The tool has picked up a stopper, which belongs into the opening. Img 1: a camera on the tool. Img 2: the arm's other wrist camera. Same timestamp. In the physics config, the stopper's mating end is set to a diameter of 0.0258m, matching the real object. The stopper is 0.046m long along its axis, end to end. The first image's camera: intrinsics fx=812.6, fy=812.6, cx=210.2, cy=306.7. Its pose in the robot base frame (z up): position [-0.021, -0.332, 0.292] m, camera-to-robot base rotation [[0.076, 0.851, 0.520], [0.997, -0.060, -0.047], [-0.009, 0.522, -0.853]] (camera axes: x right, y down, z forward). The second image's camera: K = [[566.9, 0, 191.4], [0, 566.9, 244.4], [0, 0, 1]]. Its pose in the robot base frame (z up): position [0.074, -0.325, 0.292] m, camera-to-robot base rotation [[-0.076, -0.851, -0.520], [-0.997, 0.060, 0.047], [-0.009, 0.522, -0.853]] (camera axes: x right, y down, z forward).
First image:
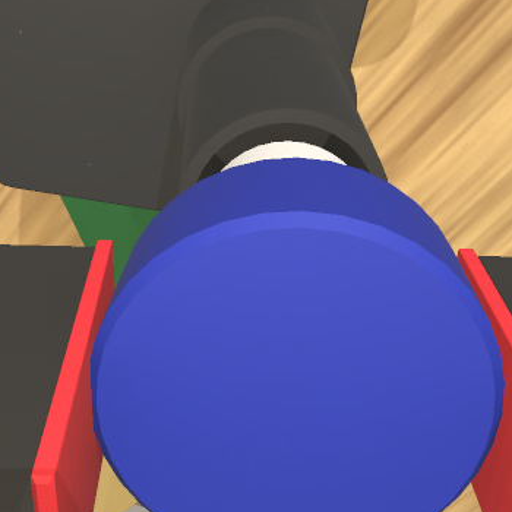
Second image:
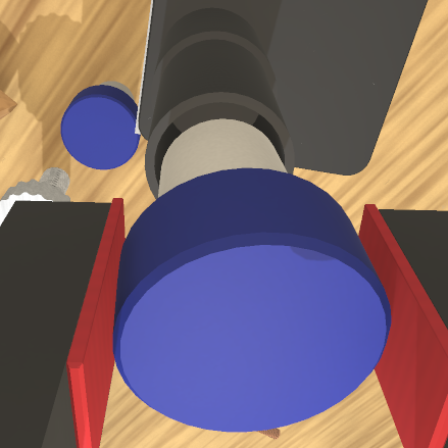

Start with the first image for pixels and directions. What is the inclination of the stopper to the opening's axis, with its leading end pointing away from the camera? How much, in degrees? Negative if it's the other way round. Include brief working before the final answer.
If it were straight, the stopper would be seen about 26° from end-on
It's seen about 21° from end-on
Its back end leans 26 - 21 = 5° towards the camera, so its leading end points away from the camera
Answer: 5
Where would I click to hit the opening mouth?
[283, 212]
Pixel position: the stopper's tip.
[285, 223]
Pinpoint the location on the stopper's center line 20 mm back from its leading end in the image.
[287, 285]
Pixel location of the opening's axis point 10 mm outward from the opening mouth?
[288, 244]
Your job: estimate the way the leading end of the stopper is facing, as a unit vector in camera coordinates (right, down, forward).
[0.07, -0.44, 0.89]
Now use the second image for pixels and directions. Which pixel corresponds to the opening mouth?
[219, 166]
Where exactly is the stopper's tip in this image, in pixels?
[220, 174]
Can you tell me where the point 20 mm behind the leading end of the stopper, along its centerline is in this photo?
[231, 233]
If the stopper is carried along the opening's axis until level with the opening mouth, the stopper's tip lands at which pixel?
[219, 166]
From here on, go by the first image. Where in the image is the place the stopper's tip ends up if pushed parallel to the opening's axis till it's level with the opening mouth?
[283, 212]
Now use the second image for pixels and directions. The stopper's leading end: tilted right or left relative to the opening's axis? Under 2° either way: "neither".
Left
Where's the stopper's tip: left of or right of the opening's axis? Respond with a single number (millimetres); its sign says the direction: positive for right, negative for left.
0.0
